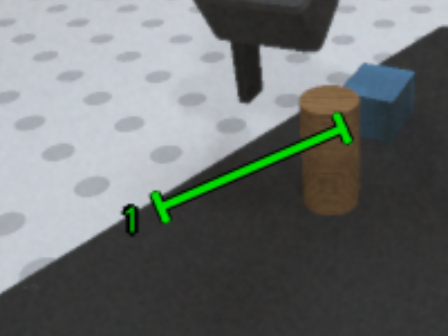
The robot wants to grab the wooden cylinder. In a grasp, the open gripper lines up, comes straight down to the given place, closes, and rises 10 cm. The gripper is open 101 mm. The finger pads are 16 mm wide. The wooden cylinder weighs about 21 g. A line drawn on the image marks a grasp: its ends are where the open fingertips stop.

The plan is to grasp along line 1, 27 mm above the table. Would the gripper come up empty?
Yes.
